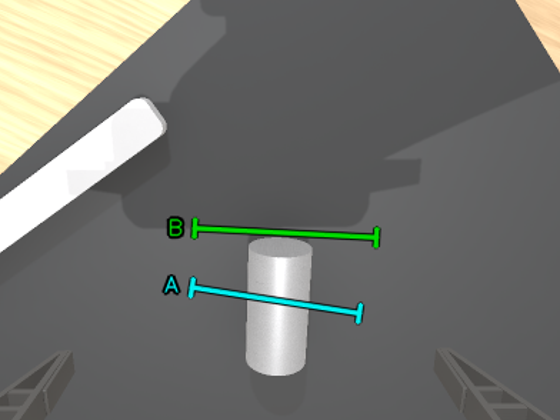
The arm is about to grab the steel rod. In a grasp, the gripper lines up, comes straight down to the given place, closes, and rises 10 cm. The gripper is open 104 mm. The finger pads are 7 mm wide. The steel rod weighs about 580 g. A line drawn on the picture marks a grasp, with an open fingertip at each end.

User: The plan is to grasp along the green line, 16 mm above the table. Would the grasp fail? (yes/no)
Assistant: yes
